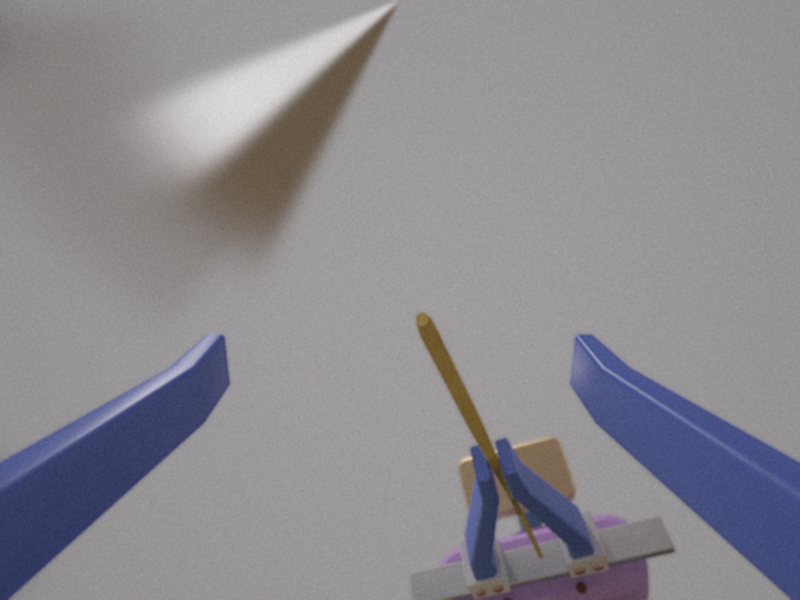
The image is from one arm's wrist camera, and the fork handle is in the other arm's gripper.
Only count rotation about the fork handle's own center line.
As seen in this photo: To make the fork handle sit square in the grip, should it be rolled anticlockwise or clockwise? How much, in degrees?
9.4 degrees clockwise
